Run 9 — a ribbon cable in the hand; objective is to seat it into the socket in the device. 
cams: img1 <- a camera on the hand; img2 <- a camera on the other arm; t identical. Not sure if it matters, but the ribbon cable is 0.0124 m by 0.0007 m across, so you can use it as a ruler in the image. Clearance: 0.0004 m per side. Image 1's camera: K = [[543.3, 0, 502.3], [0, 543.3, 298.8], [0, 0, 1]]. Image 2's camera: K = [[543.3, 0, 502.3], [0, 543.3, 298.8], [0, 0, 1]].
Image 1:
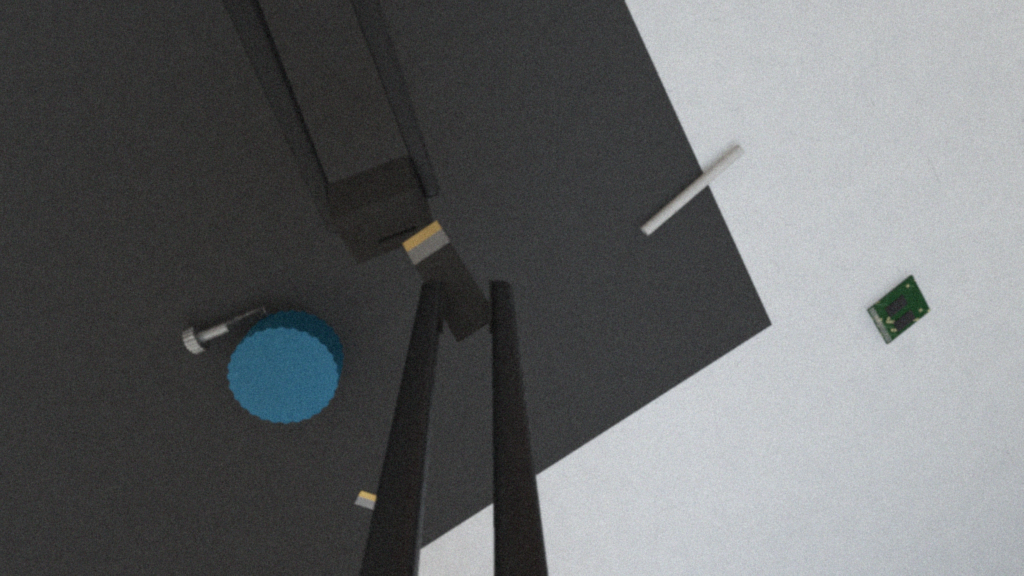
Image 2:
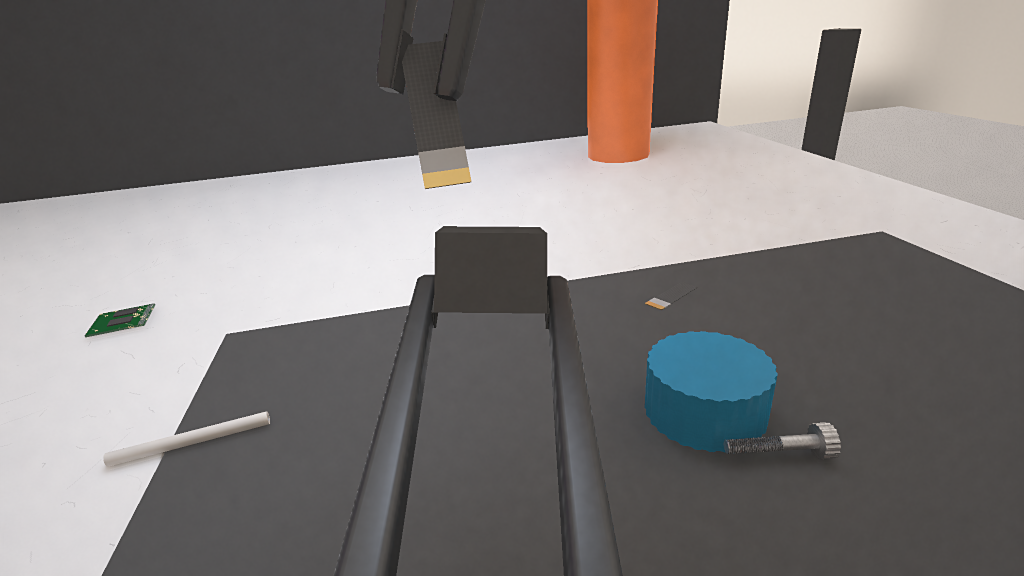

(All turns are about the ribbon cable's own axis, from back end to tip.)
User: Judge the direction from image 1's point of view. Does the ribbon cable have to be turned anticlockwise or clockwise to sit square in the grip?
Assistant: clockwise
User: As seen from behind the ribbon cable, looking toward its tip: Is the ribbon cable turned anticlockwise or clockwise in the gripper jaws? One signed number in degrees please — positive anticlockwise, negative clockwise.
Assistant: 23
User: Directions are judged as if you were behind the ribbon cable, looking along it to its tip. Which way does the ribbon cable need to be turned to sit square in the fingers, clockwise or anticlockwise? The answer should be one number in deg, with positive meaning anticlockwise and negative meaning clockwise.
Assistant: -23
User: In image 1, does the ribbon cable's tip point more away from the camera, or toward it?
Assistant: away
